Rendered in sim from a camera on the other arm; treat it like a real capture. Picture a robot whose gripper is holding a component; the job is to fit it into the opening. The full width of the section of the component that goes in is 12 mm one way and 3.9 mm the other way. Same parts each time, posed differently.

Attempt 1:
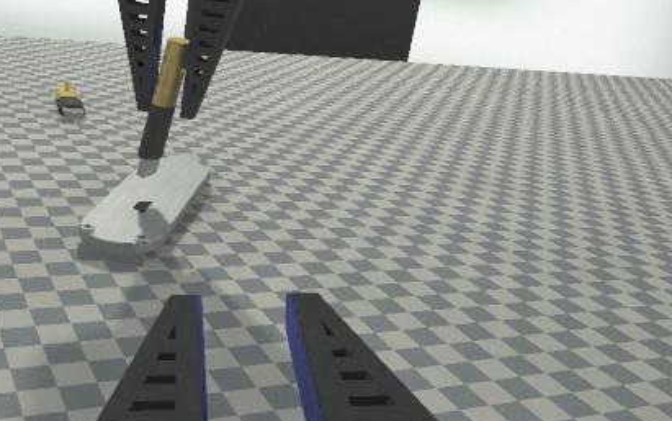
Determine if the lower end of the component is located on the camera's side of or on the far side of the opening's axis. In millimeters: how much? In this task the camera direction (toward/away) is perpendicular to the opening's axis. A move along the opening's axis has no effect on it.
4.8 mm to the far side
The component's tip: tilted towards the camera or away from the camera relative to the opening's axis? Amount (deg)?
1.1° away

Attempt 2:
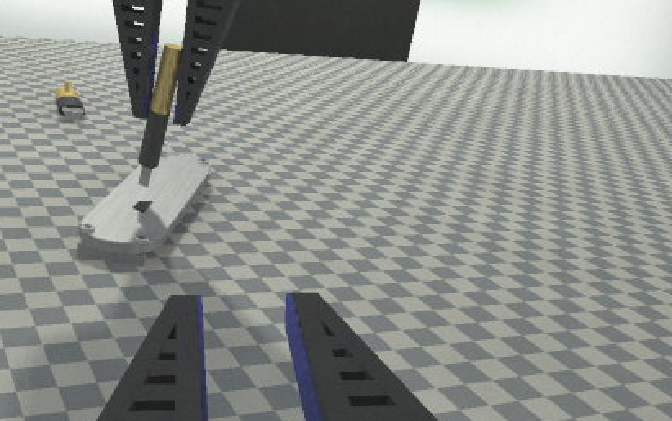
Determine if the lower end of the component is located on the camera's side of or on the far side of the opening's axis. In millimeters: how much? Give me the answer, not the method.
2.7 mm to the far side
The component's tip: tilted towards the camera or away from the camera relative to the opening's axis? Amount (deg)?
2.0° towards
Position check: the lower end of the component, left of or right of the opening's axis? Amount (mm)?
0.3 mm left

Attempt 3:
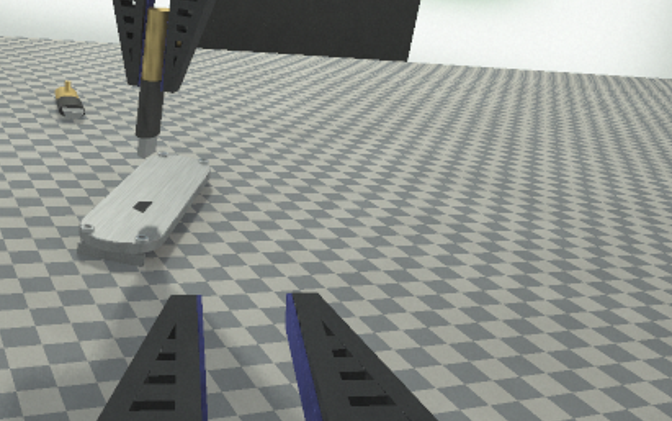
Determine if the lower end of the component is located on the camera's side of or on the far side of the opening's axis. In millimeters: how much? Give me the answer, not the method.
3.3 mm to the camera's side
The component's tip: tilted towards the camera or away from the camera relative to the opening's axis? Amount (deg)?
0.0°
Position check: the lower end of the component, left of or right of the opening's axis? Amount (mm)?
0.7 mm left

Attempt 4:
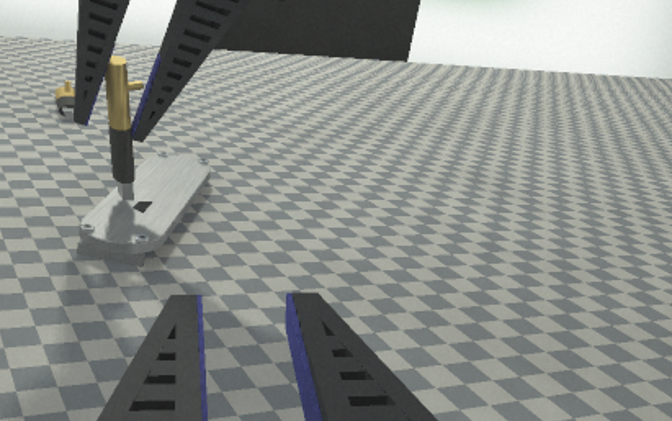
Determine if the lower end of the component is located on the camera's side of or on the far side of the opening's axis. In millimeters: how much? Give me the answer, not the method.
2.4 mm to the far side
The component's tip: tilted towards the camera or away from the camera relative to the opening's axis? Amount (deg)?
4.7° away
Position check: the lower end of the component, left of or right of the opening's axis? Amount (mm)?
6.8 mm left

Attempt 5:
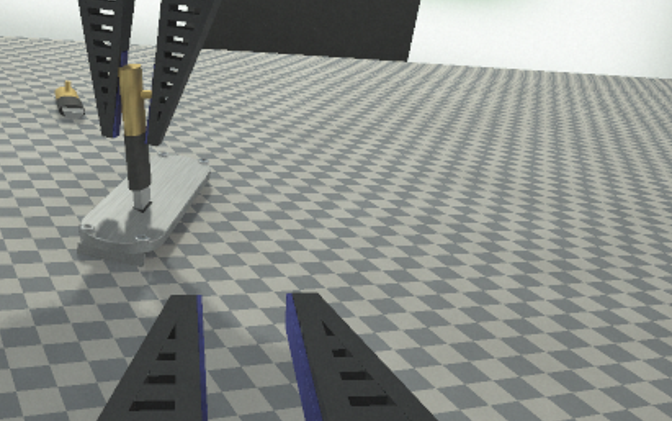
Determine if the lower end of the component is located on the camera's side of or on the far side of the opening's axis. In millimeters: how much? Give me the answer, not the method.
0.2 mm to the camera's side
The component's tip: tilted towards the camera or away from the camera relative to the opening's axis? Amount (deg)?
1.0° towards
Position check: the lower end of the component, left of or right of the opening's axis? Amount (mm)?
0.0 mm

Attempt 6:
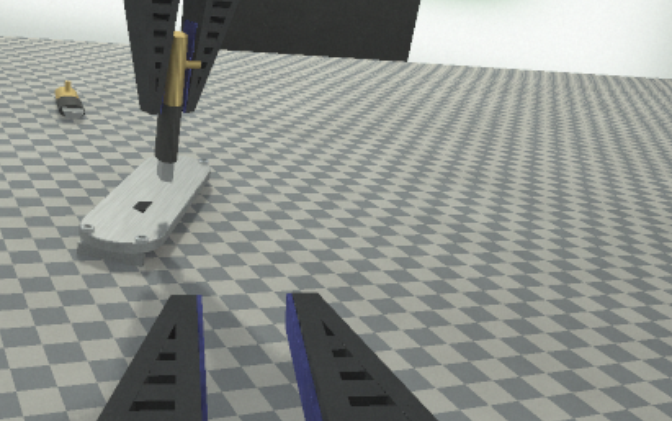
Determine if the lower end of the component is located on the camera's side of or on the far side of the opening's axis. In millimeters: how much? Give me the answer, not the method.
6.2 mm to the camera's side
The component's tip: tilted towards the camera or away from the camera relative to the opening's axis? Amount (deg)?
0.9° away
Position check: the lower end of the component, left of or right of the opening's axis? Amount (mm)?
7.1 mm right

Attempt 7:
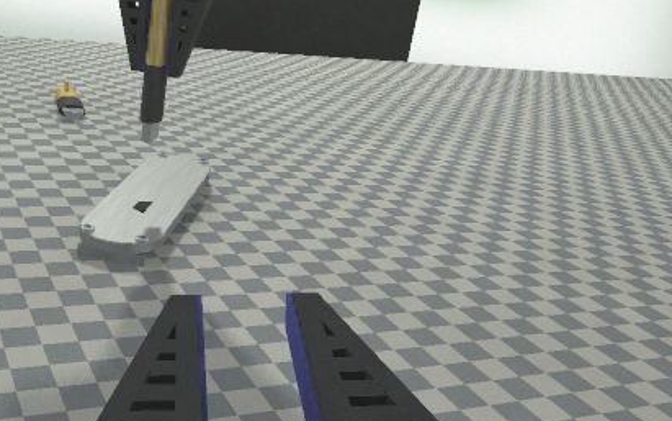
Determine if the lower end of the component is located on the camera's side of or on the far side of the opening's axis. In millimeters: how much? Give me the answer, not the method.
0.0 mm
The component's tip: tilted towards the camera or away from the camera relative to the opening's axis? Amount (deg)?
0.0°
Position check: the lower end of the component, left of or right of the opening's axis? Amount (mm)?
0.0 mm

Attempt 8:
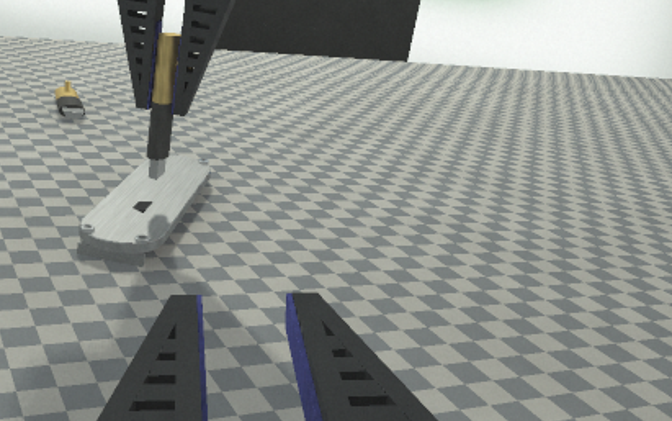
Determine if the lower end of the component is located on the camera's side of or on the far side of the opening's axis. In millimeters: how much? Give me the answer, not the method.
0.2 mm to the camera's side
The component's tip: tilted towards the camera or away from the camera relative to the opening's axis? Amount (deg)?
2.2° towards
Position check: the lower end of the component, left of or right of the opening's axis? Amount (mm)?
4.0 mm right
